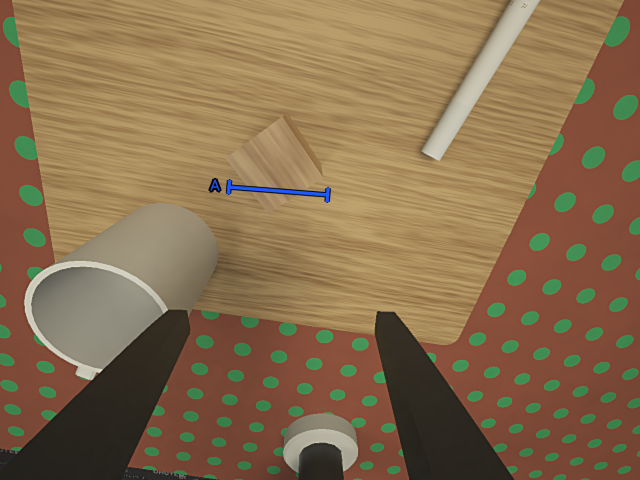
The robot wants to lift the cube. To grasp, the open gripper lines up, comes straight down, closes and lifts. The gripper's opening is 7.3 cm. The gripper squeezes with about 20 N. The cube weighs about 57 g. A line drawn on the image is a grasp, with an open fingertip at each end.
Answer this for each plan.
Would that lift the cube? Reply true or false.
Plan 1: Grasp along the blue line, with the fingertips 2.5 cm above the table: false
